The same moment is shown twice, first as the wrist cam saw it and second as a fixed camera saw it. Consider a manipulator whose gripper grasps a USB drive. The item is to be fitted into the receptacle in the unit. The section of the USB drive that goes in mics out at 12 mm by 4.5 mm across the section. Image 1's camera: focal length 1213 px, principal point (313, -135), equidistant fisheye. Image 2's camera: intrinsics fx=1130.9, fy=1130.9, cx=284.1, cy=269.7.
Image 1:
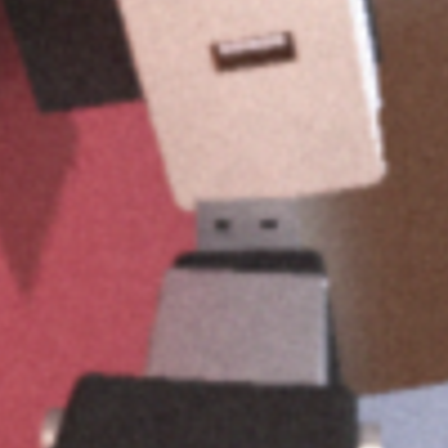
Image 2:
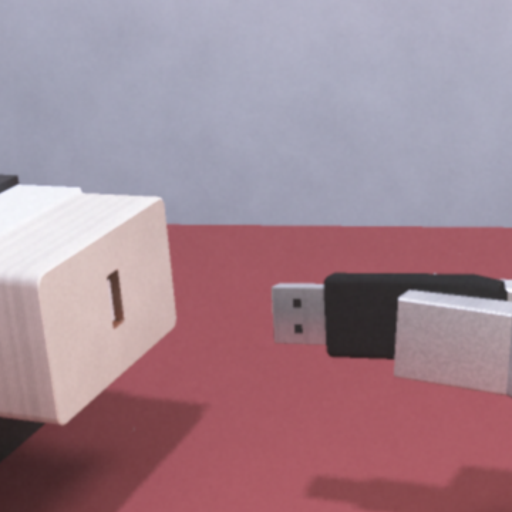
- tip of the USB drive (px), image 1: (244, 211)
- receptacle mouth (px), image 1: (253, 52)
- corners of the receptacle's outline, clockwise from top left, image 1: (207, 44), (292, 30), (298, 60), (214, 74)
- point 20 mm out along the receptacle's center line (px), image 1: (250, 125)
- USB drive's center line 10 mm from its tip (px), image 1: (247, 262)
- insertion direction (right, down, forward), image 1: [-0.02, -0.35, 0.94]
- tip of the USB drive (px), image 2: (276, 313)
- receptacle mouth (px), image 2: (115, 299)
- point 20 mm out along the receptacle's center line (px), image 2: (198, 306)
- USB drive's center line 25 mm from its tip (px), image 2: (391, 316)
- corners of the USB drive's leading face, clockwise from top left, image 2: (270, 286), (279, 283), (282, 339), (273, 343)
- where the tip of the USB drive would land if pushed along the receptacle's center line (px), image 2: (118, 299)
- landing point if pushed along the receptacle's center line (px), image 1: (250, 59)
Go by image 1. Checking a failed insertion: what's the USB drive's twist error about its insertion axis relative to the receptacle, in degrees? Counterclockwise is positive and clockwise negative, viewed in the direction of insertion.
-11°
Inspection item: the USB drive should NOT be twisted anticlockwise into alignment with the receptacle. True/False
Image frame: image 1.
False
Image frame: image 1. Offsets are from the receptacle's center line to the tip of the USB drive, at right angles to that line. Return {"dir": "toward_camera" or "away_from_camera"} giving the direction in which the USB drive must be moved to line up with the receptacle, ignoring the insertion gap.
{"dir": "toward_camera"}
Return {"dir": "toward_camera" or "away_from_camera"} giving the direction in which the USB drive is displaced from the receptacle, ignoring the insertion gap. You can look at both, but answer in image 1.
{"dir": "away_from_camera"}
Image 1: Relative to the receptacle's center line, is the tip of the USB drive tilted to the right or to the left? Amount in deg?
left, 4 deg
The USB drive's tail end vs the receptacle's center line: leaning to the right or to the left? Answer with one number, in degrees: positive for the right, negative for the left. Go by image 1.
4
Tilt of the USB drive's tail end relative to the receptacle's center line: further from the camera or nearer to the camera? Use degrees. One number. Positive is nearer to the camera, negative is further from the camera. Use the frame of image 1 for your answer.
1
